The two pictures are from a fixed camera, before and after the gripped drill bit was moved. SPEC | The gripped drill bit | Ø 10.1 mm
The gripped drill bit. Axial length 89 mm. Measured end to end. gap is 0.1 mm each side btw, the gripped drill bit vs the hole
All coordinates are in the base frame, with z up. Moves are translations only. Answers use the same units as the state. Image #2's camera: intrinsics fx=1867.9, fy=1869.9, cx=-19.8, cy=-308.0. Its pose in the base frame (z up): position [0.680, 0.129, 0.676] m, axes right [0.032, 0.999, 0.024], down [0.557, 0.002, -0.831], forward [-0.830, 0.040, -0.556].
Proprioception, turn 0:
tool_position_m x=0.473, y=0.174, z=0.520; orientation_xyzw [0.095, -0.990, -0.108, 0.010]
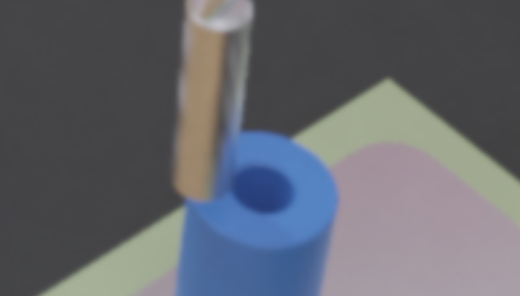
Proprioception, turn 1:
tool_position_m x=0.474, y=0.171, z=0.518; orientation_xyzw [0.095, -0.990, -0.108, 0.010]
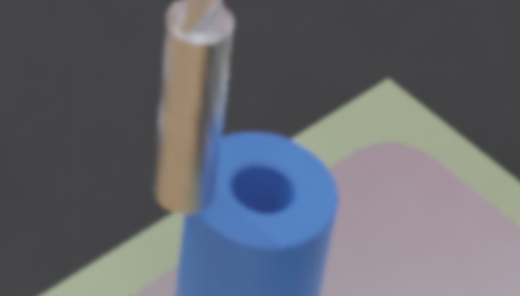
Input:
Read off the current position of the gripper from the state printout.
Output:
x=0.474, y=0.171, z=0.518
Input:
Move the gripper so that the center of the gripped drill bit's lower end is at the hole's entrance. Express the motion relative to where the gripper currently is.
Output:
x=-0.001, y=0.013, z=0.000
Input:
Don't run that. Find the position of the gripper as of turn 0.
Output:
x=0.473, y=0.174, z=0.520
